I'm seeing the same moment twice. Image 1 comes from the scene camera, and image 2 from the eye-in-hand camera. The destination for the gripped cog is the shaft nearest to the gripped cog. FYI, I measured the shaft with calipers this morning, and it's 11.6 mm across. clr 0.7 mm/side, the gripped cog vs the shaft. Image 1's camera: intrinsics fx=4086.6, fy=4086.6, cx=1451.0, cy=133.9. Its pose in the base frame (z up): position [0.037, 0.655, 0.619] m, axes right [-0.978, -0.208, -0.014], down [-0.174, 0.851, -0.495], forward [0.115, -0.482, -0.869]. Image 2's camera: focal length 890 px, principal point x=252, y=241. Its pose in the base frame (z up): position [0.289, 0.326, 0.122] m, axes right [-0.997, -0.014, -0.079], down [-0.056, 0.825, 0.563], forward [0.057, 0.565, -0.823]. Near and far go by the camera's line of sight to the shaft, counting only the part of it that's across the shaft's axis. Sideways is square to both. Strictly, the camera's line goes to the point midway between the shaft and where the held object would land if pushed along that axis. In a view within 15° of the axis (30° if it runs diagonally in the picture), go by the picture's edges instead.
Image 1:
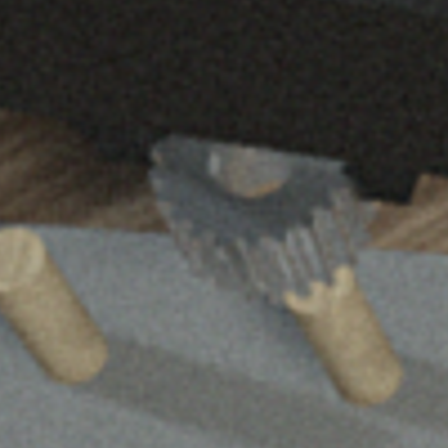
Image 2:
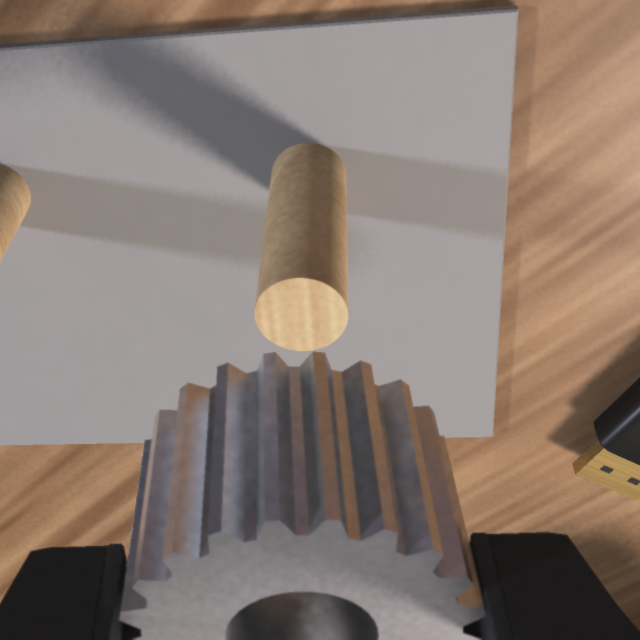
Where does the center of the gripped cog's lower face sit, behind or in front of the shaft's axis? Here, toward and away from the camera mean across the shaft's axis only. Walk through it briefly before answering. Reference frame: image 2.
Image 2: leading end at x=294, y=465, shaft at x=301, y=315
Image 1: leading end at x=277, y=217, shaft at x=316, y=281
Let g be the gap along the axis, d the offset away from image 2's camera, and s the offset to the right in image 2
s ≈ 0.1 mm
In image 2 it looks 15.3 mm out along the axis: 0.63 g + 0.78 d = 15.3
In image 1 it looks 11.7 mm out along the axis: 0.53 g - 0.61 d - 0.59 s = 11.7
Solving: g = 23.2 mm, d = 0.9 mm
=> Behind
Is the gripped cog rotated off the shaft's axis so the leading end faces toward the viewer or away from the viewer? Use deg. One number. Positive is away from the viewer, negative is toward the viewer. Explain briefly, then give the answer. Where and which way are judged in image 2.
Leading end at x=294, y=465
10 mm back along its center line: x=297, y=548
If it were straight, that would be at x=289, y=548
The difference has a component of 0.4 px toward the viewer
At about 6.78 px/mm, that's 0.4 / 6.78 = 0.1 mm
Its tail end leans asin(0.1 / 10) = 1° that way, so its leading end points away from the viewer
=> 1
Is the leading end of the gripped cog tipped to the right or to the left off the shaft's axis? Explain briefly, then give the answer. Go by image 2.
Leading end at x=294, y=465
10 mm back along its center line: x=297, y=548
If it were straight, that would be at x=289, y=548
The difference has a component of 7.9 px to the right
At about 10.76 px/mm, that's 7.9 / 10.76 = 0.7 mm
Its tail end leans asin(0.7 / 10) = 4° that way, so its leading end points to the left
=> Left
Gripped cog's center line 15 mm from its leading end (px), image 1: x=258, y=171
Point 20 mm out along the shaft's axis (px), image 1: x=283, y=222
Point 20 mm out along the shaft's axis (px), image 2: x=294, y=435
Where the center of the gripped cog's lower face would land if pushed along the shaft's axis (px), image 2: x=301, y=320
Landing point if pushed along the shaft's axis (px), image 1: x=315, y=286
